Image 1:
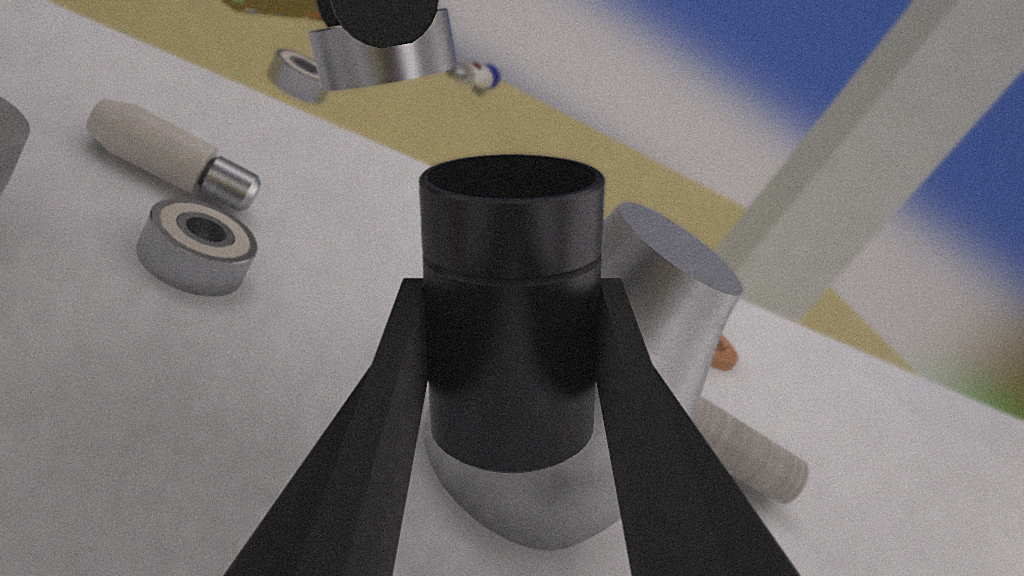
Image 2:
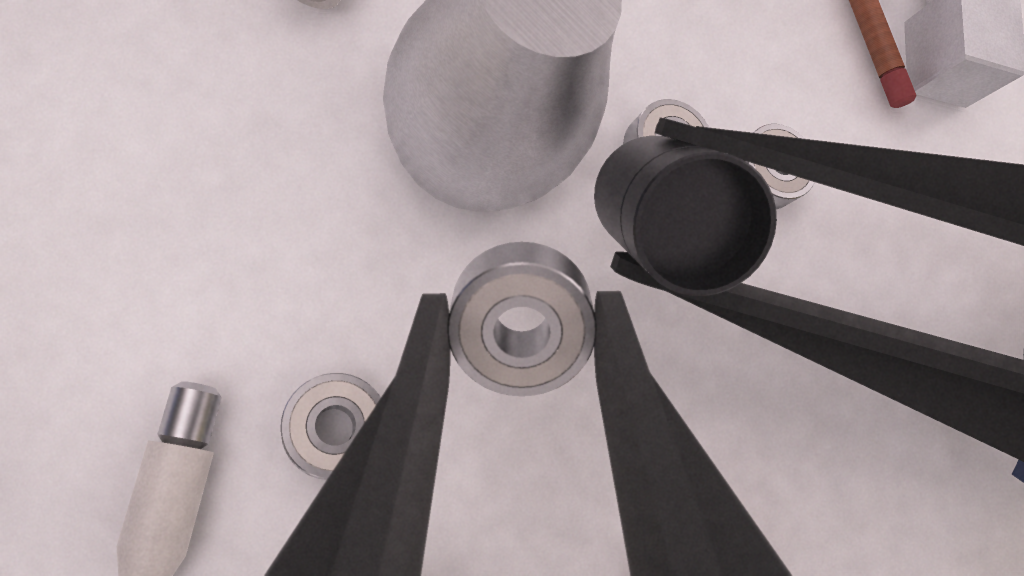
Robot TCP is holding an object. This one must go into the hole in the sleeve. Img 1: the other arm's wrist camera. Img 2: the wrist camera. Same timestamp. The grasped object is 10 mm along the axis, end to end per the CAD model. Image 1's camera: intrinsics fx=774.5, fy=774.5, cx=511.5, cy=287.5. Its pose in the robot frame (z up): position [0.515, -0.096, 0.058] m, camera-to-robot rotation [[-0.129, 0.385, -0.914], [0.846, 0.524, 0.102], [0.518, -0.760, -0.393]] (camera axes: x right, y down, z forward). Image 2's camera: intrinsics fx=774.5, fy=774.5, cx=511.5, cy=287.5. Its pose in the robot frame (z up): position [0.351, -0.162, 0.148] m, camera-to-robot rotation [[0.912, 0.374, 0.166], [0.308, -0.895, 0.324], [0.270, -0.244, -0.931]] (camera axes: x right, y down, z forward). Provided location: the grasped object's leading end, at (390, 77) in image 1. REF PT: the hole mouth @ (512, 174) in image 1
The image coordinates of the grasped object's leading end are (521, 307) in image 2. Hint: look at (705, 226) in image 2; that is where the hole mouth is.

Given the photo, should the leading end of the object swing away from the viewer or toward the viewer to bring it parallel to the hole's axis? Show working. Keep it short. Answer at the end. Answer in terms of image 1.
Leading end at (390, 77)
10 mm back along its center line: (378, 18)
If it were straight, that would be at (386, 18)
The difference has a component of 0.2 px away from the viewer
At about 0.55 px/mm, that's 0.2 / 0.55 = 0.4 mm
Its rear end leans asin(0.4 / 10) = 2° that way, so its leading end points toward the viewer
Answer: Away
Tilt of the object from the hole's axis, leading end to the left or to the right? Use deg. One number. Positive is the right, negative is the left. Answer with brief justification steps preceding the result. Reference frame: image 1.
Leading end at (390, 77)
10 mm back along its center line: (378, 18)
If it were straight, that would be at (386, 18)
The difference has a component of 8.9 px to the left
At about 5.79 px/mm, that's 8.9 / 5.79 = 1.5 mm
Its rear end leans asin(1.5 / 10) = 9° that way, so its leading end points to the right
Answer: 9
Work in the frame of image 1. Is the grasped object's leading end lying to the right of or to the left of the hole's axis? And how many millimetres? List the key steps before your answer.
Leading end at (390, 77), hole at (512, 174)
Gap along the axis ≈ 10.0 mm
Pushed straight in, it lands at (393, 132)
Its miss has a component of 115.6 px to the left
Scale that way ≈ 6.04 px/mm
Offset = 115.6 / 6.04 = 19.1 mm
Answer: Left, 19.1 mm
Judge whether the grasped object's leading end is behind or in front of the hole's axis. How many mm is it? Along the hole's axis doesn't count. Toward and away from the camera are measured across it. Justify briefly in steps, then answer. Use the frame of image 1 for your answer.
Image 1: leading end at (390, 77), hole at (512, 174)
Image 2: leading end at (521, 307), hole at (705, 226)
Let g be the gap along the axis, d the offset away from image 1's camera, and s the offset to the right in image 1
s ≈ -19.1 mm
In image 1 it looks 17.3 mm out along the axis: 0.97 g + 0.25 d + 0.02 s = 17.3
In image 2 it looks -19.5 mm out along the axis: 0.35 g - 0.89 d - 0.29 s = -19.5
Solving: g = 10.0 mm, d = 32.1 mm
Answer: Behind, 32.1 mm
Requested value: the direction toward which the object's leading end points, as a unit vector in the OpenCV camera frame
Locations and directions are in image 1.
[0.16, 0.92, 0.36]
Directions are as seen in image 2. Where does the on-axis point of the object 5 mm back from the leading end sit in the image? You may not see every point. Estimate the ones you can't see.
(521, 319)
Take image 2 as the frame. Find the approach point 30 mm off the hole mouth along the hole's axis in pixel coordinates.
(767, 262)
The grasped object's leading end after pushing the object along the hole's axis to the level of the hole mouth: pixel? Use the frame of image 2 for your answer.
(517, 292)
